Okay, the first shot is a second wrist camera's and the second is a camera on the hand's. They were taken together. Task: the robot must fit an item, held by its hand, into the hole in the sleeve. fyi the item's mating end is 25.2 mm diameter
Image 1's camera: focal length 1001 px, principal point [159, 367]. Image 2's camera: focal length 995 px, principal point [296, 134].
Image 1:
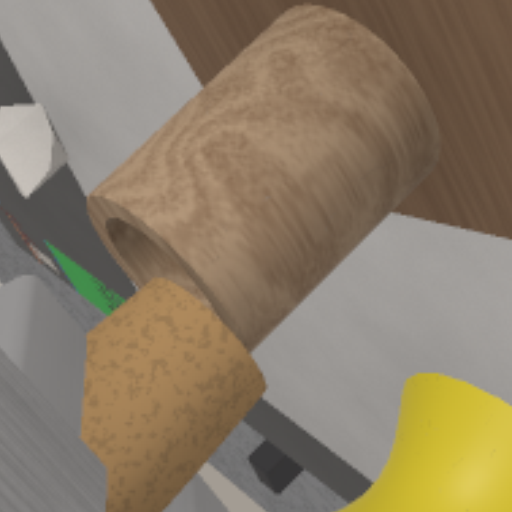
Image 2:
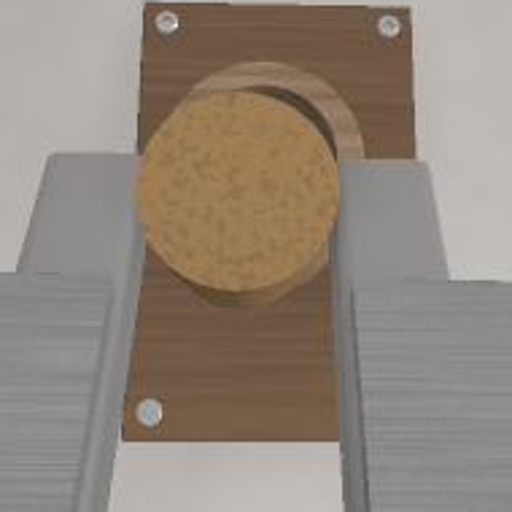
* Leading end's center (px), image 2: [240, 238]
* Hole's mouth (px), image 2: [261, 156]

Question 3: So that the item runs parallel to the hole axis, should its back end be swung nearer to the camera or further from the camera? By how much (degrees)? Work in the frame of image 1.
0°
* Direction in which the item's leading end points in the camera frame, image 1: [0.70, -0.69, 0.18]
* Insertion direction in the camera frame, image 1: [0.70, -0.69, 0.18]
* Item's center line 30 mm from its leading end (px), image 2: [237, 193]
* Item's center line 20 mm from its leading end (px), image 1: [109, 434]

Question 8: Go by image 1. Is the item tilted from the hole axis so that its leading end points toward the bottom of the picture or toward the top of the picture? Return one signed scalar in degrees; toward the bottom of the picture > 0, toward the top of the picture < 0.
0
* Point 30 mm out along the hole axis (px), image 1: [23, 416]
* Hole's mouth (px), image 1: [164, 280]

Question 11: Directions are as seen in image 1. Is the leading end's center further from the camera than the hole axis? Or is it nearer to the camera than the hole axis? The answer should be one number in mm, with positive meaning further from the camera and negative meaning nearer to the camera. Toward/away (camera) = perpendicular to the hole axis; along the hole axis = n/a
-11

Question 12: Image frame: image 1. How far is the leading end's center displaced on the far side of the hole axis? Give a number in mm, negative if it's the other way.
-11
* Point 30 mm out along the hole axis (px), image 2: [263, 97]
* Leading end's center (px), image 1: [208, 336]
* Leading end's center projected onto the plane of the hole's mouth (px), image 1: [226, 318]
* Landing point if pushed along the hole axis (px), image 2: [240, 242]
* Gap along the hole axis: 4 mm

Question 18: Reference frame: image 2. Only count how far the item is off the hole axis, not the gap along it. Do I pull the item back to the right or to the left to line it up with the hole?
right

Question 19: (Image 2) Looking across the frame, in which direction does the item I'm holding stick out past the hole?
To the left.
